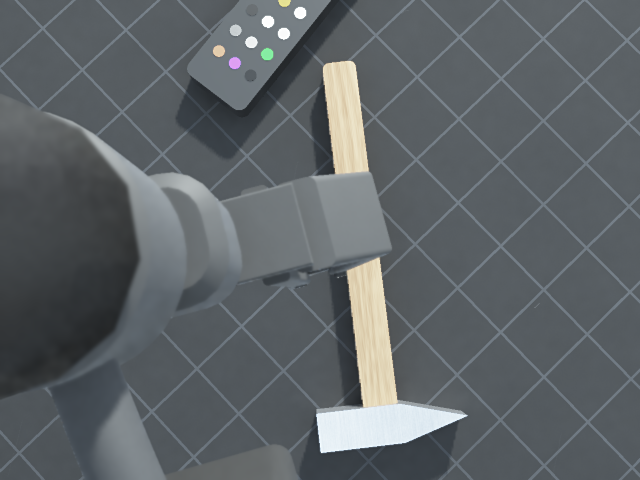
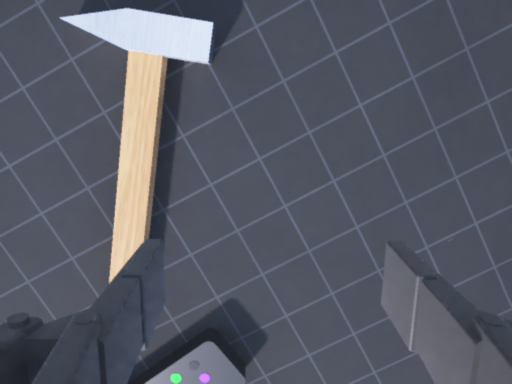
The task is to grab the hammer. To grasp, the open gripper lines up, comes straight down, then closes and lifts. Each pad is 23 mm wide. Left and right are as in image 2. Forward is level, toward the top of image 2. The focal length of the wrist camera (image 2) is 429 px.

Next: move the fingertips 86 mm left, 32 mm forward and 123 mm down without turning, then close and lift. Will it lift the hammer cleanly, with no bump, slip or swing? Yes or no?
Yes

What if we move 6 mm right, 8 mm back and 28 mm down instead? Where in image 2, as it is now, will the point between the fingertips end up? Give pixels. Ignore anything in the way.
(284, 263)

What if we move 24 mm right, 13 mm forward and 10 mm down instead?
(335, 229)

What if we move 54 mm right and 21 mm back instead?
(413, 321)

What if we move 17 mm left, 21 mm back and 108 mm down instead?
(237, 231)

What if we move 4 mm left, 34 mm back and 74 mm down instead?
(258, 273)

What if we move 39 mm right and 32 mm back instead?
(373, 347)

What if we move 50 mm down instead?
(268, 229)
